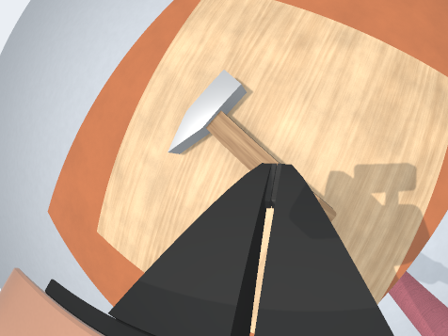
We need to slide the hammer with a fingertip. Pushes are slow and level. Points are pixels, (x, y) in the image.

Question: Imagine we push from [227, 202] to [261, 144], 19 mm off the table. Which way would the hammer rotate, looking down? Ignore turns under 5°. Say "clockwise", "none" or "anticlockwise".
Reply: anticlockwise
